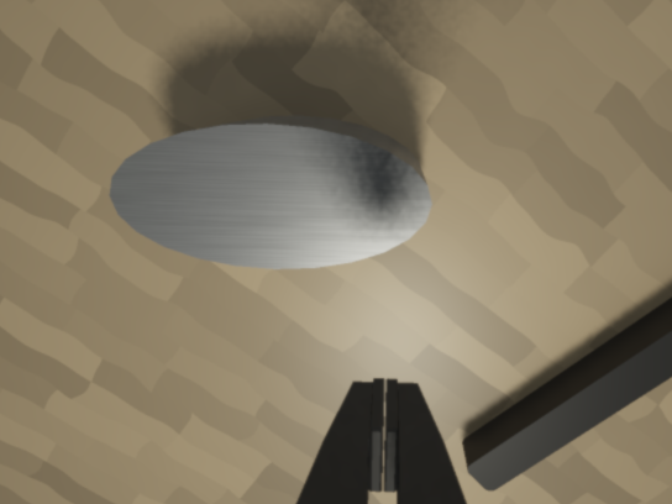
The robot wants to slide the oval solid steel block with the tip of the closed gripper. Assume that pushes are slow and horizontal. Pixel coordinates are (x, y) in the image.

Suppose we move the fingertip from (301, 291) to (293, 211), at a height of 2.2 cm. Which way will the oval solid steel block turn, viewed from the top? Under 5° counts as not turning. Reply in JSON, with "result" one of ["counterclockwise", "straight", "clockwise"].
{"result": "straight"}

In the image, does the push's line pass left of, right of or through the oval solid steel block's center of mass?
Through it

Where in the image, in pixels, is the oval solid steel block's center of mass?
(288, 184)

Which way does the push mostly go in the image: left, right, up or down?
up
